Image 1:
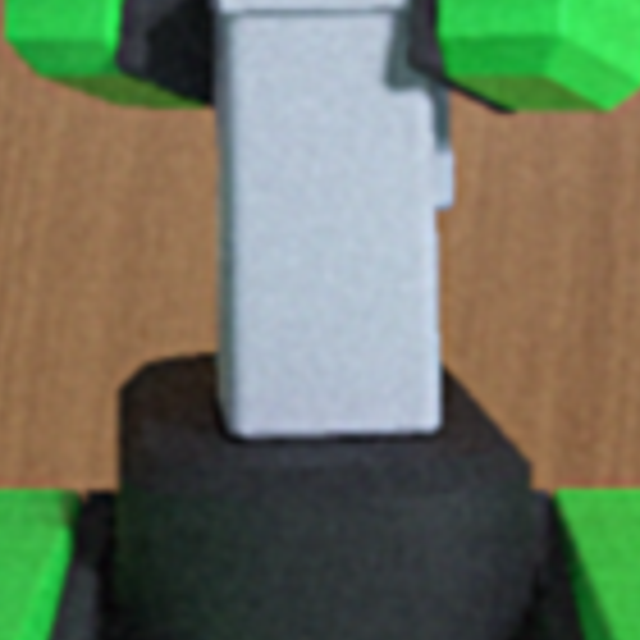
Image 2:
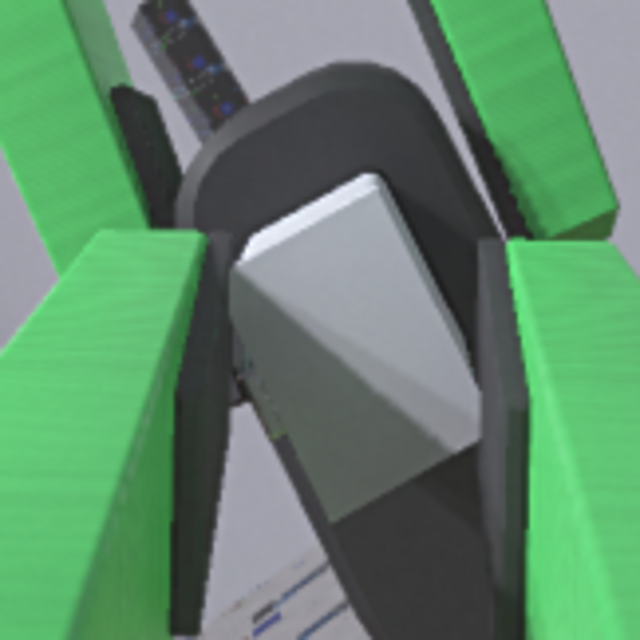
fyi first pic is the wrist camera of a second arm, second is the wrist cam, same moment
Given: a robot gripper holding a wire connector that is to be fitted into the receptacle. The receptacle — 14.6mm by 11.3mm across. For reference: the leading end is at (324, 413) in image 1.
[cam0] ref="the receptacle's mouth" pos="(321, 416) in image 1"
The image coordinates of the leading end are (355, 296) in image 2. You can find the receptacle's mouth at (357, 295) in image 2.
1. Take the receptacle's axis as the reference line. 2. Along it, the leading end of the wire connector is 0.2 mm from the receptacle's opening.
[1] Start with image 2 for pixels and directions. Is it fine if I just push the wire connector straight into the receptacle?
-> Yes. It's lined up and straight, so push it straight in.
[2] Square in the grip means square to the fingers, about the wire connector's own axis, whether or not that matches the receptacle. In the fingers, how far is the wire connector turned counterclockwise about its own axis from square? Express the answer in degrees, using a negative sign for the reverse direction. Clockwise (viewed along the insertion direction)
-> 29.2
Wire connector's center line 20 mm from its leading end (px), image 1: (318, 35)
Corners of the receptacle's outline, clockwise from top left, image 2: (240, 239), (380, 162), (476, 352), (334, 432)
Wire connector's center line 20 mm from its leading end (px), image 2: (354, 343)
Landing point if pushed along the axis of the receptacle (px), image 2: (355, 296)
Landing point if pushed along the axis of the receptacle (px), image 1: (324, 416)
